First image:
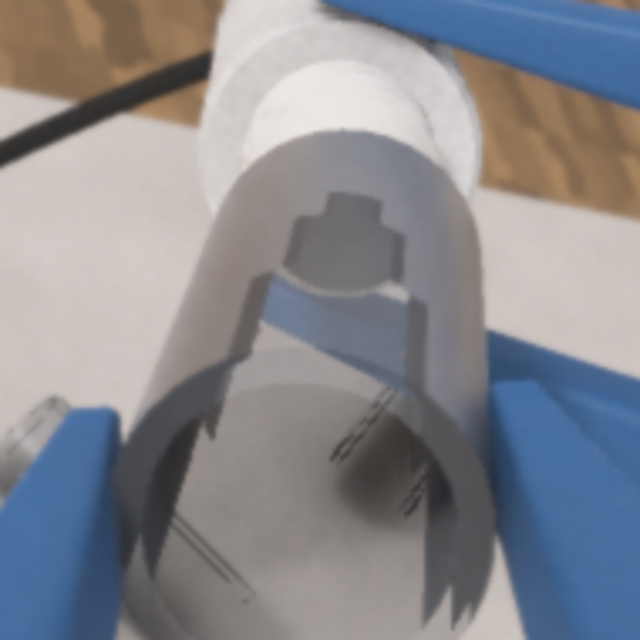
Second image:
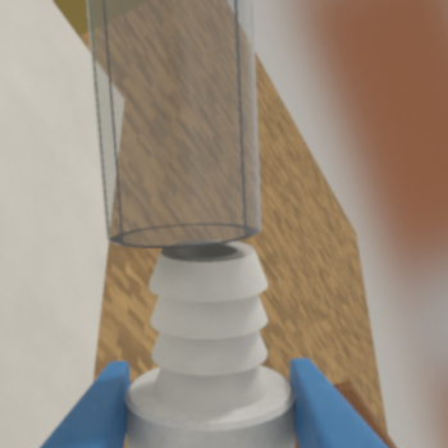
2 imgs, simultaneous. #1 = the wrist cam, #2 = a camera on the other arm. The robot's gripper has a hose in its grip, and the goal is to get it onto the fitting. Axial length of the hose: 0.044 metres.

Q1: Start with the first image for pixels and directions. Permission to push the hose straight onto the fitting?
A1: No. Swing the hose's tail end 4 deg right, pivoting on its leading end. Shift the hose 2.7 mm up in the image. Then push it straight on.
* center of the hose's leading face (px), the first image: (344, 261)
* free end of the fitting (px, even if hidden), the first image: (345, 212)
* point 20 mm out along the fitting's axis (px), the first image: (353, 298)
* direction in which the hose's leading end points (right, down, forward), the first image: [0.07, -0.27, 0.96]
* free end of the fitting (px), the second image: (207, 250)
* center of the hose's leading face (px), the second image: (184, 234)
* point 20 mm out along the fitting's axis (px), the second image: (204, 71)
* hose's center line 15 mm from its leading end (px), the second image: (176, 99)
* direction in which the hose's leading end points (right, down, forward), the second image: [0.05, 0.97, 0.24]
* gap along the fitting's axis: 2.1 mm
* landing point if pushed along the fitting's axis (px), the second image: (184, 252)
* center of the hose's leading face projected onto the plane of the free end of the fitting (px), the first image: (344, 252)
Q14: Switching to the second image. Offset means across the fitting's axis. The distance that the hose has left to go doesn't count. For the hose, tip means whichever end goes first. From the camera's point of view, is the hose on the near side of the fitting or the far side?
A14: The near side.
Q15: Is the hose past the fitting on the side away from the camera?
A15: No
